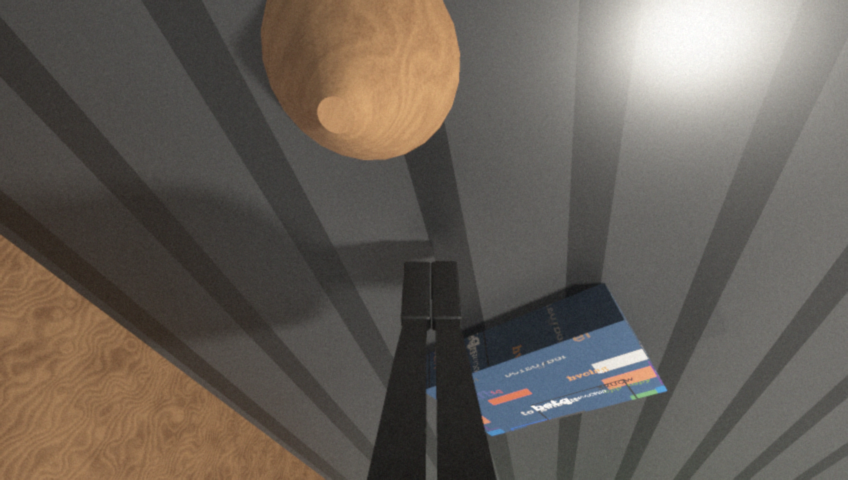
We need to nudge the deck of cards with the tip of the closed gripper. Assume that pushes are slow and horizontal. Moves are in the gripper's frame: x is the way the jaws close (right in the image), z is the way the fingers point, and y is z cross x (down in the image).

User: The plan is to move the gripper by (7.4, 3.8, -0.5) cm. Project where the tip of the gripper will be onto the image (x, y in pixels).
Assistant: (597, 328)

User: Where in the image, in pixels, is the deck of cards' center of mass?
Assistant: (538, 372)

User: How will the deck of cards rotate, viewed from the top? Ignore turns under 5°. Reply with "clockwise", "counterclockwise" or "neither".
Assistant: clockwise

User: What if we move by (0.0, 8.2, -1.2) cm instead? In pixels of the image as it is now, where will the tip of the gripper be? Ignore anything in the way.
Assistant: (431, 381)

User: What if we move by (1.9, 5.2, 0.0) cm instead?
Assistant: (470, 333)

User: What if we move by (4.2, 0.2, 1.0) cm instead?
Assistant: (535, 250)

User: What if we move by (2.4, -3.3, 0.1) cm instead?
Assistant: (508, 200)

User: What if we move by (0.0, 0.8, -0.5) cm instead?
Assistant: (430, 291)
